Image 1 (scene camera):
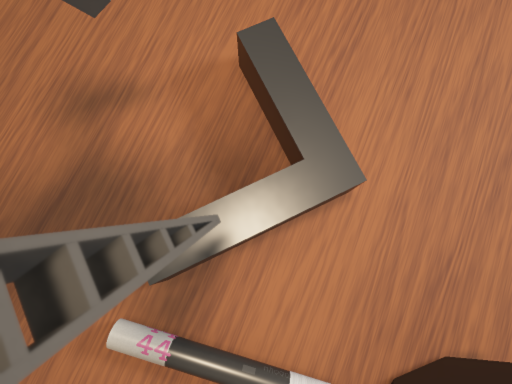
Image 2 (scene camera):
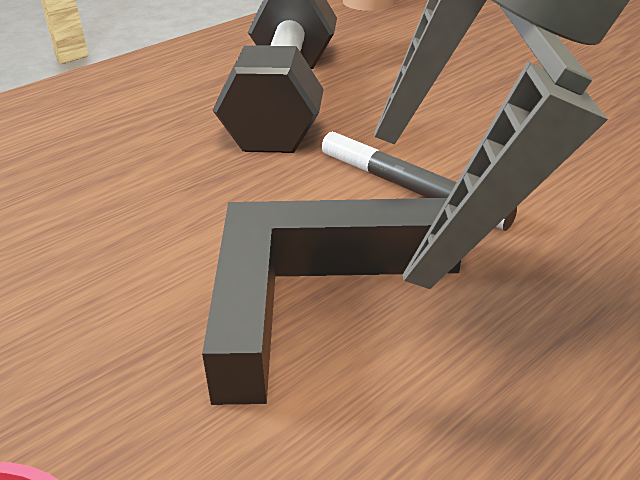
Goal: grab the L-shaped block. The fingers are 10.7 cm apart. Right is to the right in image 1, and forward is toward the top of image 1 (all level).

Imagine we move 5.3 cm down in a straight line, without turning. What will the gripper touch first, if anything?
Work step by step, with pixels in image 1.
Path of the gripper's tip: (150, 107) to (180, 150)
Height above the table: 7.5 cm to 2.2 cm
After 4.0 cm, a finger hits the L-shaped block at (209, 234).
Answer: The L-shaped block
